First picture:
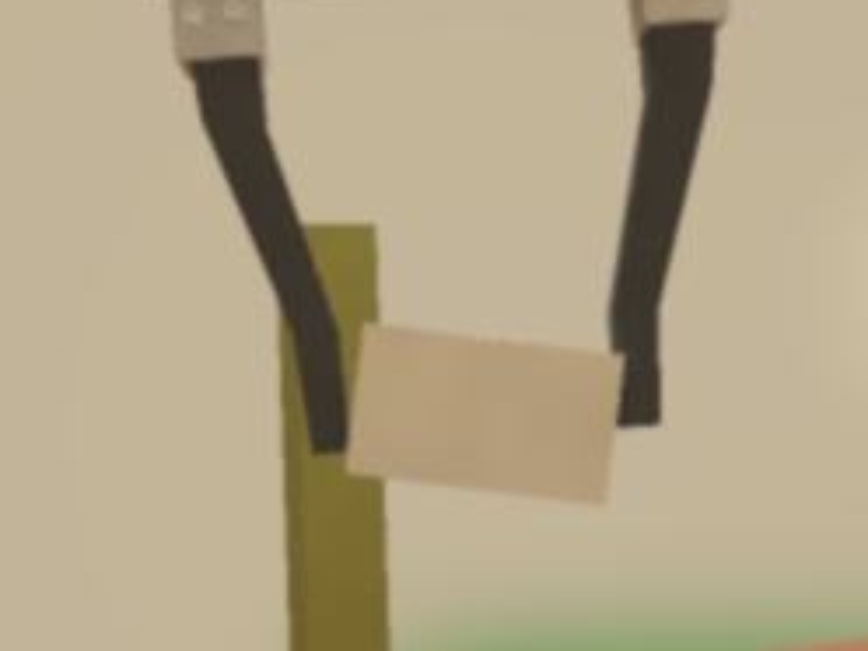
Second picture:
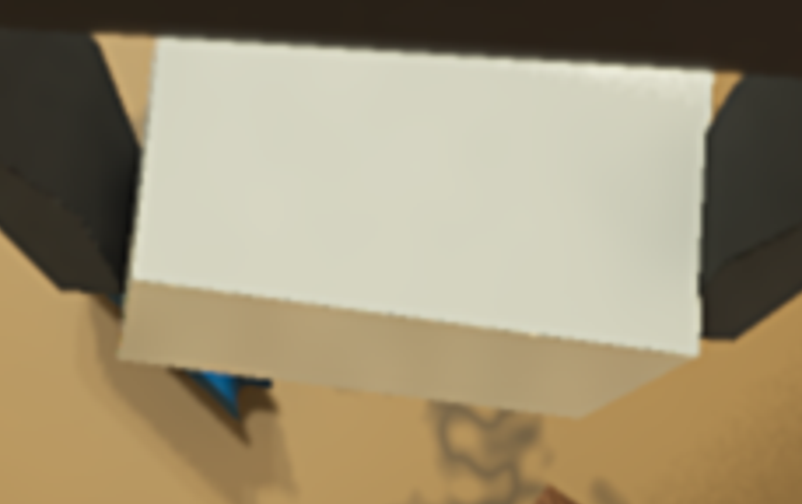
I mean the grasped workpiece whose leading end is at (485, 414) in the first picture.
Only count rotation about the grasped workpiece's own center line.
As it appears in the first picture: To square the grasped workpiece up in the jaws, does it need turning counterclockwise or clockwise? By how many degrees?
12 deg counterclockwise
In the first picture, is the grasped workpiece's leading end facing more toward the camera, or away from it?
toward
